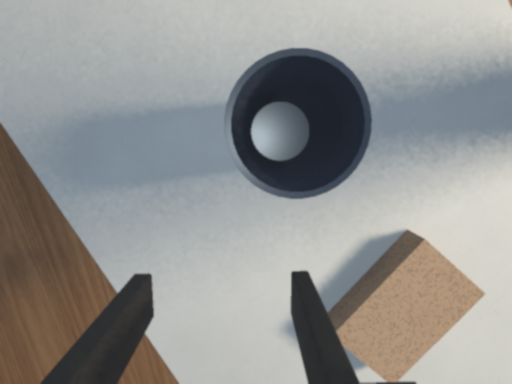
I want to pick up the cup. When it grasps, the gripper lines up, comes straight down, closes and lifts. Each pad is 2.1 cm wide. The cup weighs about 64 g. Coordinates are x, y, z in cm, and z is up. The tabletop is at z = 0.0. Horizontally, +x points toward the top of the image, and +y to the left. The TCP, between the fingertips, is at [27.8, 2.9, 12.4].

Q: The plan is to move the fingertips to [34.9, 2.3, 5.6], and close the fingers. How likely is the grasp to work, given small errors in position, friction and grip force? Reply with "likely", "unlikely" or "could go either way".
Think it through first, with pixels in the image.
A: Open fingertips: [189, 134] and [288, 133]
Their height above the table: 5.6 cm
Way in: clear.
The fingers overlap it by 4.0 cm from their tips.
Width at the pads: 1.0 cm
Once gripped, the pads press on it about 10° from head-on.
Weight: about 64 g
Center of mass: [286, 129], 3.2 cm horizontally from the middle of where it's gripped
The pads can hold that.
Answer: likely

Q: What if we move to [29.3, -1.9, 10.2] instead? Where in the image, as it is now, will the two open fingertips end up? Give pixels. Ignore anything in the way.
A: [259, 245] and [379, 243]

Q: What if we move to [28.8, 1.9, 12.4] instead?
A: [175, 271] and [313, 269]

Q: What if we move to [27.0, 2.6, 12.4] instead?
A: [160, 310] and [295, 308]

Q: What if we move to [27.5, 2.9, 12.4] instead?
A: [154, 299] and [290, 297]
